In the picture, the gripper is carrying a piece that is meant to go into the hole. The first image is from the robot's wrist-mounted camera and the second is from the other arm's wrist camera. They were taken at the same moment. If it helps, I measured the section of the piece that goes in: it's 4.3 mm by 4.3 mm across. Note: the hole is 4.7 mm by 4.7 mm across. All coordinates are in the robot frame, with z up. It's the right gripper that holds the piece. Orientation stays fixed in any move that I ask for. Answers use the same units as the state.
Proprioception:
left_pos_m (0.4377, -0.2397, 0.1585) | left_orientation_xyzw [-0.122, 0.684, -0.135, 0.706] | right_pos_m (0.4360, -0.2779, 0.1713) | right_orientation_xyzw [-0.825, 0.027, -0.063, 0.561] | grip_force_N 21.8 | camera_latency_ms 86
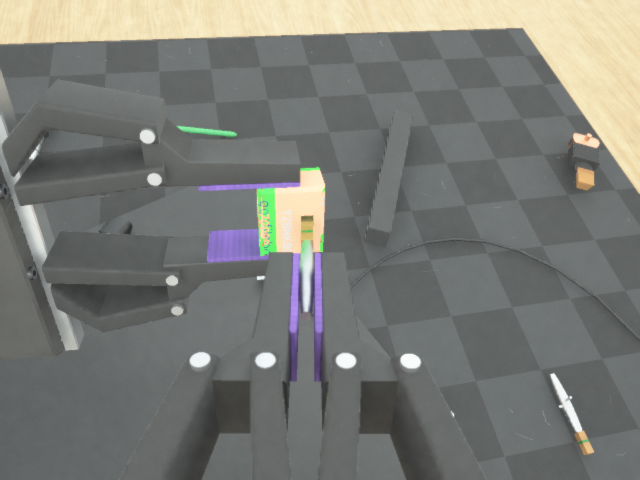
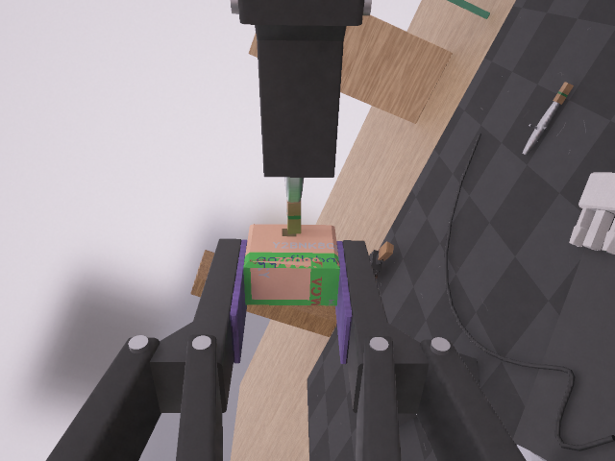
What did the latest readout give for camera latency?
86 ms
